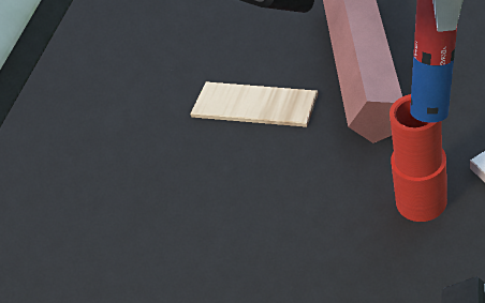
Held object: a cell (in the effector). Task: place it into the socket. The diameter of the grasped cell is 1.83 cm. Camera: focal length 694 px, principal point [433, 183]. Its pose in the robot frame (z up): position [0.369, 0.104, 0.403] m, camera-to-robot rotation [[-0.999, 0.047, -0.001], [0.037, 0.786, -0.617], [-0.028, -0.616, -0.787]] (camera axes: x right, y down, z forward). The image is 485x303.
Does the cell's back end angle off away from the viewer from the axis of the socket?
yes
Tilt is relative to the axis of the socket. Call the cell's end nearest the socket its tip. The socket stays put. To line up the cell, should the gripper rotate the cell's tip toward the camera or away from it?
Rotate the tip 14° away from the camera.
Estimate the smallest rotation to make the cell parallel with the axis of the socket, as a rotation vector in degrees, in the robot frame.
[-14, 6, 0]
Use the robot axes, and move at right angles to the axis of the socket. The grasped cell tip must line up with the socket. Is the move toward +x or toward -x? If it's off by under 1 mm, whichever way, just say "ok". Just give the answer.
+x
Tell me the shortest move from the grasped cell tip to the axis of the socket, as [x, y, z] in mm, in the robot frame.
[6.7, -3.0, 0.0]
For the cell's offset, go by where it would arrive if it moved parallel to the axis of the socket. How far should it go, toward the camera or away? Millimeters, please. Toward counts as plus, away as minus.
-3.1 mm
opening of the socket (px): [415, 112]
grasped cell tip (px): [429, 112]
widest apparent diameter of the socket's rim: 39 px
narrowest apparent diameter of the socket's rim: 28 px
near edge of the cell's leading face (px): [430, 123]
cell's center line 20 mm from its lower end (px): [432, 75]
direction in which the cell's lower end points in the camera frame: [-0.07, 0.79, 0.61]
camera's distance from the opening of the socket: 33.6 cm
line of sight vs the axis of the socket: 44 degrees
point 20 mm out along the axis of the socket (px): [413, 81]
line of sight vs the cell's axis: 58 degrees
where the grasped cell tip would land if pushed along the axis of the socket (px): [429, 116]
